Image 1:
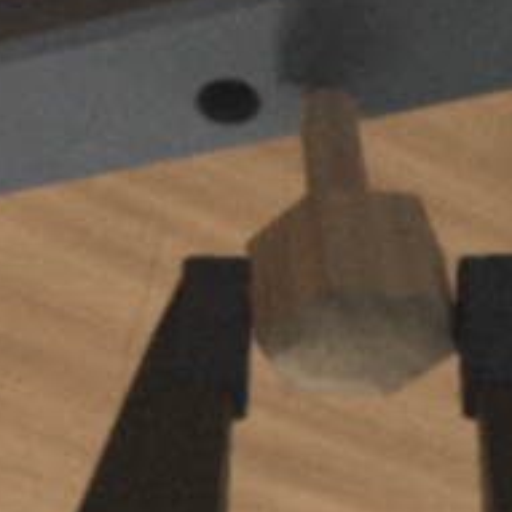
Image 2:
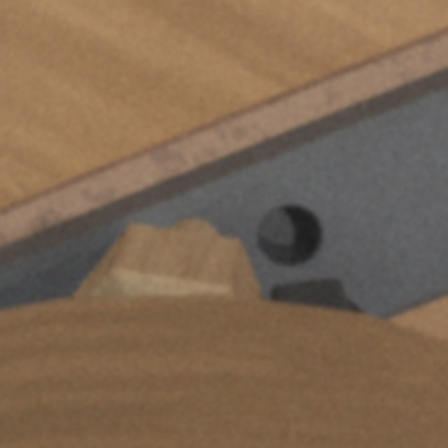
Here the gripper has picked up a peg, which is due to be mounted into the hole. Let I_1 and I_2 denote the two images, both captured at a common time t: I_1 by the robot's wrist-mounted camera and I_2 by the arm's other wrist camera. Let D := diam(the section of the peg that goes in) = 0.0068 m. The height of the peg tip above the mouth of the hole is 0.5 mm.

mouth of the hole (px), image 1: [228, 103]
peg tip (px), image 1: [325, 108]
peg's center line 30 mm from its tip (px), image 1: [355, 314]
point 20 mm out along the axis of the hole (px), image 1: [218, 235]
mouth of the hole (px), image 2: [289, 236]
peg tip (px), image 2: [193, 245]
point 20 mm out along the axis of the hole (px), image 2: [306, 299]
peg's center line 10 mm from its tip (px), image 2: [184, 277]
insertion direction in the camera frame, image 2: [0.00, -0.34, 0.94]
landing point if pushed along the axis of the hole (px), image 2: [193, 244]
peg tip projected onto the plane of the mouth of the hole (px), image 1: [325, 104]
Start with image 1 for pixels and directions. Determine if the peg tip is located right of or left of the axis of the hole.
right
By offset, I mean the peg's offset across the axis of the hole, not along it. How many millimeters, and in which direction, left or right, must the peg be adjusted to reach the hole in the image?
11 mm, left
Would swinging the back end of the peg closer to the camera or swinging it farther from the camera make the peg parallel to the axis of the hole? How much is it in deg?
farther, 0.7°
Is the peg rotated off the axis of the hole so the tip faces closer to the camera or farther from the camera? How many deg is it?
farther, 0.7°
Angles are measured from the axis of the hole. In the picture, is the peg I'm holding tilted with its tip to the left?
Yes
